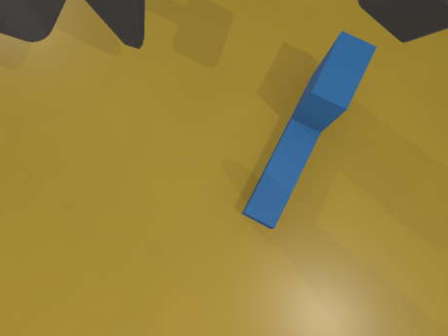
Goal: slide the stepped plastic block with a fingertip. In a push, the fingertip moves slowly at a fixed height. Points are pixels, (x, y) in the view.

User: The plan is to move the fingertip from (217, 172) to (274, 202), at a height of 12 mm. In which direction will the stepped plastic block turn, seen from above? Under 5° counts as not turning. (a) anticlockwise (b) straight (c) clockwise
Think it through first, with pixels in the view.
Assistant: In the view, it goes mostly right.
The center of mass is at (313, 115). Projected to the push's height, it's at (307, 121).
The push's line passes below the center of mass.
Pushing right, below the center of mass, turns it counterclockwise.
Answer: a
